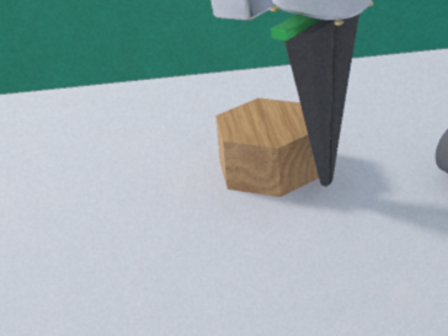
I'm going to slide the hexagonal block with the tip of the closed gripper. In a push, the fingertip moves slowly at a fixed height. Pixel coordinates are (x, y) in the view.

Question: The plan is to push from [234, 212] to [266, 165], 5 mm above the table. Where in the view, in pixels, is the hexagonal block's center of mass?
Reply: [269, 145]

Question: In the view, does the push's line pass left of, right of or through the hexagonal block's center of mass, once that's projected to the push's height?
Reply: Through it

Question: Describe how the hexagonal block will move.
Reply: It slides along with almost no turn.
